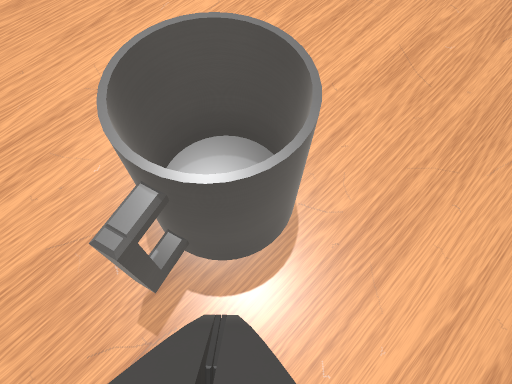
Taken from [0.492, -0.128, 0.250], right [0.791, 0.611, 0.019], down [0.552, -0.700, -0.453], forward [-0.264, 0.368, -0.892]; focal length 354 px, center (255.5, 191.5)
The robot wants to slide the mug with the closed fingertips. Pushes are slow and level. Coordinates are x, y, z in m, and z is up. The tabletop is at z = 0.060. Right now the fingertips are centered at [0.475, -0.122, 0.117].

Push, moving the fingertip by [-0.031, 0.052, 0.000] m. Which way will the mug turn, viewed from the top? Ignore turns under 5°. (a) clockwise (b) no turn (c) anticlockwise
c
